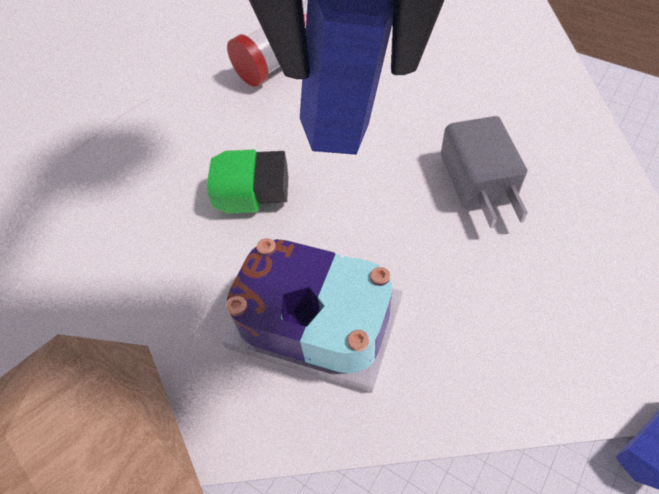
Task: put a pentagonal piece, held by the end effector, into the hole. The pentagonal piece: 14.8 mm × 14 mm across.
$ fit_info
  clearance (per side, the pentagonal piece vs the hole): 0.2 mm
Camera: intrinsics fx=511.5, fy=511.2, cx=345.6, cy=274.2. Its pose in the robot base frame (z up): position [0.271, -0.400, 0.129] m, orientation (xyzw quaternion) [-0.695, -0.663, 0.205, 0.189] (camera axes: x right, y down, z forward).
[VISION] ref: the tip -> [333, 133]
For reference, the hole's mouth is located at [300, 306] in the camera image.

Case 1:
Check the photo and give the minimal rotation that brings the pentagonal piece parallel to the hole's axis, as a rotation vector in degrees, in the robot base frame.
[9, -5, 0]
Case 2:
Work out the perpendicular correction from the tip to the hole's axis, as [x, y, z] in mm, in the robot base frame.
[-0.6, -15.1, 0.0]
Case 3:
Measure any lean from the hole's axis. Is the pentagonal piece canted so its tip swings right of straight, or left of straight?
Left
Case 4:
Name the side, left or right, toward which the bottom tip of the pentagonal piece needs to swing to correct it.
right
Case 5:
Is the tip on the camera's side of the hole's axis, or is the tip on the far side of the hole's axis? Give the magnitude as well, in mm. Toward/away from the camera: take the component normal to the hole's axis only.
2.3 mm to the camera's side
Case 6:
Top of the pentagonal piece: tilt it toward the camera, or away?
Away
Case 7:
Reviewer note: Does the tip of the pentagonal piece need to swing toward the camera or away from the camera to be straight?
The tip needs to swing 5.8° toward the camera.
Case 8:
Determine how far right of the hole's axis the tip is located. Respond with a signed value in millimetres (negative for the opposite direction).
15.0
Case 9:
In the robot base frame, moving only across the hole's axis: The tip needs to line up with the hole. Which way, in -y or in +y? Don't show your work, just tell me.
-y
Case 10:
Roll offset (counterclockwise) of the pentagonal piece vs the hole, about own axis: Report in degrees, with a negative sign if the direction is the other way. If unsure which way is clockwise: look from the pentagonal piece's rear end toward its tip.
19.0
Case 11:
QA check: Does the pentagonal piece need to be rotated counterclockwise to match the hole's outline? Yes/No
No
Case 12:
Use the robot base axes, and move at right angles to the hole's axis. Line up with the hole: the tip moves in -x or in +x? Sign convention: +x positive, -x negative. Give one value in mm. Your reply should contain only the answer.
-0.6
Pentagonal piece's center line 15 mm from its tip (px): [342, 75]
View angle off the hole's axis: 29.6°
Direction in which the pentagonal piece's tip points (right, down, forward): [-0.13, 0.46, 0.88]
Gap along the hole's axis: 75.0 mm
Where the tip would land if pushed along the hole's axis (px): [345, 305]
